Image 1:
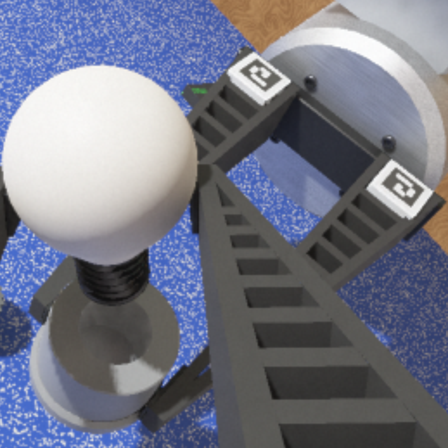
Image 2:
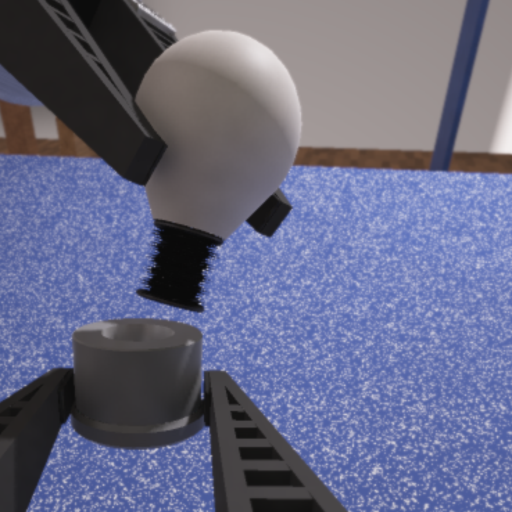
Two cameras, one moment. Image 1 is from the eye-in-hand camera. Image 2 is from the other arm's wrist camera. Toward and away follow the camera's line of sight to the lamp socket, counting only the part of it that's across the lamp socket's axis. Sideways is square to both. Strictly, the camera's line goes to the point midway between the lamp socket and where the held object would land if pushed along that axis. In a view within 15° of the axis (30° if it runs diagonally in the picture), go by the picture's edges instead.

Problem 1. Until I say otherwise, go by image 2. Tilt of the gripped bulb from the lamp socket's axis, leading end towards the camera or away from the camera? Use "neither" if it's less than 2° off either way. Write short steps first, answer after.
If it were straight, the gripped bulb would be seen about 79° from end-on
It's seen about 87° from end-on
Its tail end leans 87 - 79 = 8° away from the camera, so its leading end points towards the camera
Answer: Towards

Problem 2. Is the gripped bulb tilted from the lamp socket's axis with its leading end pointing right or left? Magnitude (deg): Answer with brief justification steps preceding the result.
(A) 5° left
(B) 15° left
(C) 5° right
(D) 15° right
Leading end at [169, 303]
50 mm back along its center line: [231, 73]
If it were straight, that would be at [171, 53]
The difference has a component of 62.5 px right
At about 4.86 px/mm, that's 62.5 / 4.86 = 12.9 mm
Its tail end leans asin(12.9 / 50) = 15° that way, so its leading end points left
Answer: B

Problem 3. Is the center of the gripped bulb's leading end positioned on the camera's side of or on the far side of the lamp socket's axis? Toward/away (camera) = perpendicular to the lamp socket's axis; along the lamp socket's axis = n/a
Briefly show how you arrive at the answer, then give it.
Image 2: leading end at [169, 303], lamp socket at [137, 332]
Image 1: leading end at [113, 276], lamp socket at [115, 328]
Let g be the gap along the axis, d the offset away from image 2's camera, and s the offset to the right in image 2
s ≈ 7.5 mm
In image 2 it looks 6.5 mm out along the axis: 0.97 g + 0.24 d - 0.01 s = 6.5
In image 1 it looks 10.3 mm out along the axis: 0.47 g - 0.86 d + 0.22 s = 10.3
Solving: g = 8.2 mm, d = -5.6 mm
Answer: Camera's side

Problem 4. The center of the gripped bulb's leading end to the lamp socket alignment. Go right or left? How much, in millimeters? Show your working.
Leading end at [169, 303], lamp socket at [137, 332]
Gap along the axis ≈ 8.2 mm
Pushed straight in, it lands at [169, 338]
Its miss has a component of 31.5 px right
Scale that way ≈ 4.18 px/mm
Offset = 31.5 / 4.18 = 7.5 mm
Answer: Left, 7.5 mm

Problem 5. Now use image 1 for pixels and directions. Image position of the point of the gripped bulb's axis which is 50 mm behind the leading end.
[96, 118]

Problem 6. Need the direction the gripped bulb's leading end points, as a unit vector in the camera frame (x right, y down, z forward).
[0.00, 0.65, 0.76]

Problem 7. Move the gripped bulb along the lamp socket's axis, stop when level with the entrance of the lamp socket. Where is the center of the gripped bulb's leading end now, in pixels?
[106, 292]

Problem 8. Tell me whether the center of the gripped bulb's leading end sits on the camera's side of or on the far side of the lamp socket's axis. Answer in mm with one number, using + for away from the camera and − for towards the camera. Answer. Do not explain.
+7.5

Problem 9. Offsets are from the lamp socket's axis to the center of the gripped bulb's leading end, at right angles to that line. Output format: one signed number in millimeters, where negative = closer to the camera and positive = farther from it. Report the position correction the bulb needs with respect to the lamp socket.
-7.5
